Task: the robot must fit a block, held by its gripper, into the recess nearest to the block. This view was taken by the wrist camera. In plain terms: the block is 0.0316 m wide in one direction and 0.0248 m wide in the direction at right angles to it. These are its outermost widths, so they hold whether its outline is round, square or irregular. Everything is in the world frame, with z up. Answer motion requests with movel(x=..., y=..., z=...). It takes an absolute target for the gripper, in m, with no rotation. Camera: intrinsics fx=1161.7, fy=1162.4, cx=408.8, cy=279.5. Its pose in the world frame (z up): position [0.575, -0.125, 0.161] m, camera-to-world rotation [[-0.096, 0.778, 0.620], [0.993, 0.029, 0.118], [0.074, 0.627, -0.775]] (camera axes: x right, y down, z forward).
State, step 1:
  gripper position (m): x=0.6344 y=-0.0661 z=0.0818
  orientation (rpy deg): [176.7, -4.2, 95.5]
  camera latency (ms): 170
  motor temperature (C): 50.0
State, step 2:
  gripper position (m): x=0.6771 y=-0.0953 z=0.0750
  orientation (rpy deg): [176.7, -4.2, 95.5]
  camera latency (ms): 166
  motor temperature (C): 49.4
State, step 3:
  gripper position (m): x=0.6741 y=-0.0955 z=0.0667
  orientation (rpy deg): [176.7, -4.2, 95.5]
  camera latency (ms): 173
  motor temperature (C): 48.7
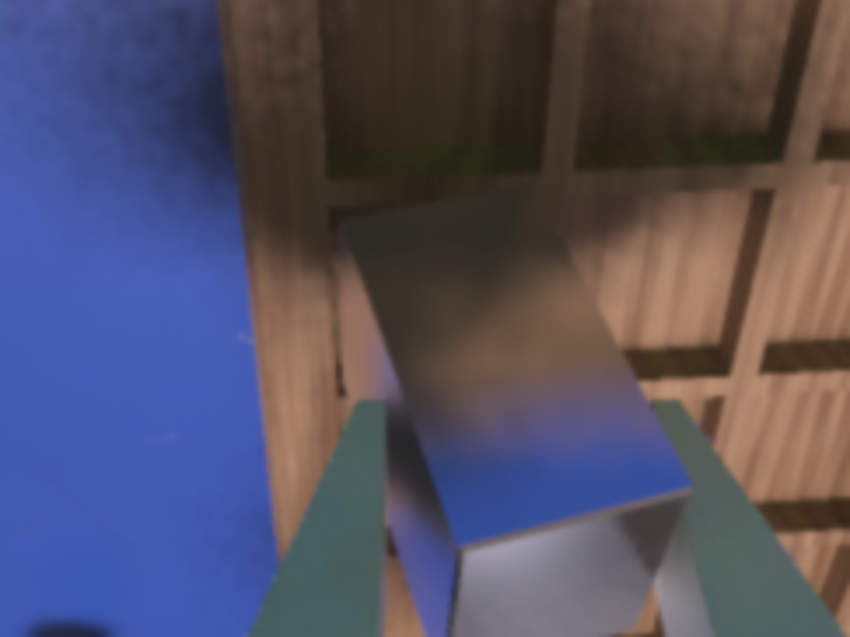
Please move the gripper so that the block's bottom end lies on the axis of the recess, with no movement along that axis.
movel(x=0.6836, y=-0.0936, z=0.0667)
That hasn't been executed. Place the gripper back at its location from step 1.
movel(x=0.6344, y=-0.0661, z=0.0818)
